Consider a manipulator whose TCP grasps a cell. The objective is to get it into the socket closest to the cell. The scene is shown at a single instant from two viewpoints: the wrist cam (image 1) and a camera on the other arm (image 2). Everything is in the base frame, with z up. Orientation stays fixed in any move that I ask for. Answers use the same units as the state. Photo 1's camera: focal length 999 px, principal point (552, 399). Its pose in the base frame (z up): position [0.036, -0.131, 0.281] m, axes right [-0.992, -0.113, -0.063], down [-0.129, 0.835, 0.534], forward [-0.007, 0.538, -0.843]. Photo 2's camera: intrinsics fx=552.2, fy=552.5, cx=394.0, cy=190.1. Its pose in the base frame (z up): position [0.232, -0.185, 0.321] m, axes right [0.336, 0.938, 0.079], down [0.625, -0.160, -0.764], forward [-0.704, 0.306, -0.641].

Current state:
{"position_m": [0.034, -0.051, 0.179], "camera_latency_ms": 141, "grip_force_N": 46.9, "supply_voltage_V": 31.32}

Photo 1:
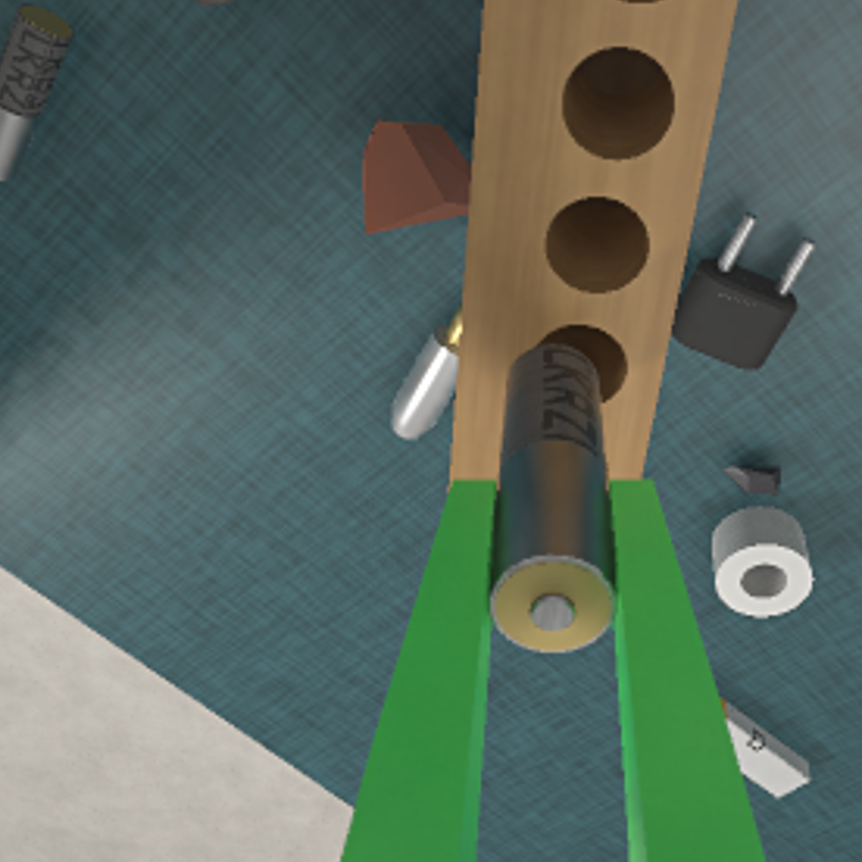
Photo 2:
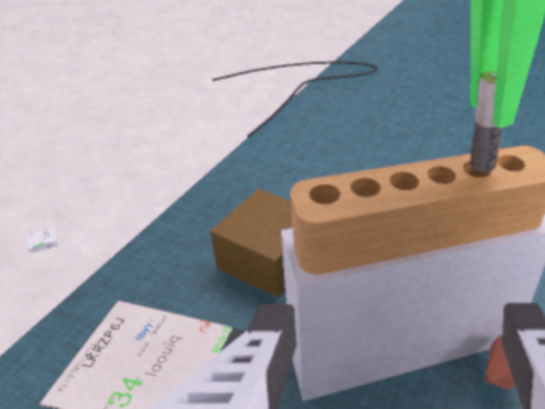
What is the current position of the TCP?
[0.034, -0.051, 0.179]

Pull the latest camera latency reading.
141 ms

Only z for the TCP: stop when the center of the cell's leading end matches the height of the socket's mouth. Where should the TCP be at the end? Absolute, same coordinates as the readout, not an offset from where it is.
[0.034, -0.051, 0.173]
